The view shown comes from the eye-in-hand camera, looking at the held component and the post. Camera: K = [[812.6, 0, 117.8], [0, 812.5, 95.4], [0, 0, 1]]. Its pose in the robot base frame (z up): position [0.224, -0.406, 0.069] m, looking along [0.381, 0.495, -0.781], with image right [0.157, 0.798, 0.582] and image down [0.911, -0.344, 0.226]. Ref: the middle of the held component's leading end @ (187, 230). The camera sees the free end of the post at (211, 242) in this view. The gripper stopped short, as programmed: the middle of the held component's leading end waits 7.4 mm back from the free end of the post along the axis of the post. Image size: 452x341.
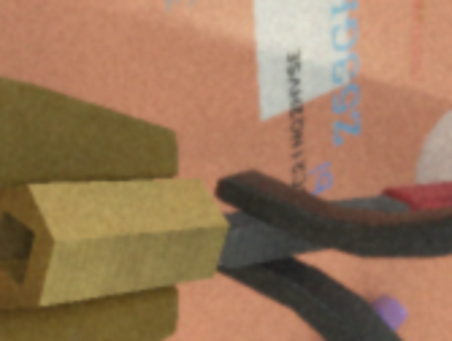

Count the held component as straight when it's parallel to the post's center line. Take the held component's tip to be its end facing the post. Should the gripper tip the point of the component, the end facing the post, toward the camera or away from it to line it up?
Toward the camera

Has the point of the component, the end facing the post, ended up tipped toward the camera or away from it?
Away from it

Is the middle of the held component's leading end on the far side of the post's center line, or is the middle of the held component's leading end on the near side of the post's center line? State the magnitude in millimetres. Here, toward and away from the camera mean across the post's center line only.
2.4 mm to the near side

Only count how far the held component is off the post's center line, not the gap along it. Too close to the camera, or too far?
Too close.

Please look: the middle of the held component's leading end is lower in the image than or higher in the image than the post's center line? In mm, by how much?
2.2 mm higher

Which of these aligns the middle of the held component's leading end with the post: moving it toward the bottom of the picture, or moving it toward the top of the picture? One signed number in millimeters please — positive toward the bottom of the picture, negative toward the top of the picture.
2.2

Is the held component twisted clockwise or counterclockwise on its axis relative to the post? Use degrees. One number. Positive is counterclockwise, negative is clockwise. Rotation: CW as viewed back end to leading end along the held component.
-2

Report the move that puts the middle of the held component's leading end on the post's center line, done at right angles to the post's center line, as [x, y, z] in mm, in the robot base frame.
[2.7, -1.3, -1.2]

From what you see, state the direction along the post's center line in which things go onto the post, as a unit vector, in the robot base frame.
[0.39, 0.92, -0.08]

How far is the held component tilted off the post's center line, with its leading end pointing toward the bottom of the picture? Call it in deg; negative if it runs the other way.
1

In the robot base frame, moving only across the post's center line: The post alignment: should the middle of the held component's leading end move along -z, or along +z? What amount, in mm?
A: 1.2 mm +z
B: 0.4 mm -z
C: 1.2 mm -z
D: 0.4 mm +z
C

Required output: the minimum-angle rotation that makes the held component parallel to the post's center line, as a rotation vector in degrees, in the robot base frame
[1, 0, 2]
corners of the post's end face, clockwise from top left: (203, 219), (228, 232), (220, 265), (195, 251)
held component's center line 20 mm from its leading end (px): (80, 240)
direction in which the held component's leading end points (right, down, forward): [0.73, 0.05, 0.69]
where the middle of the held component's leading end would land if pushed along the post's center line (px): (221, 225)
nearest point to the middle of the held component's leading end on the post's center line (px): (177, 247)
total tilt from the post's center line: 2 deg
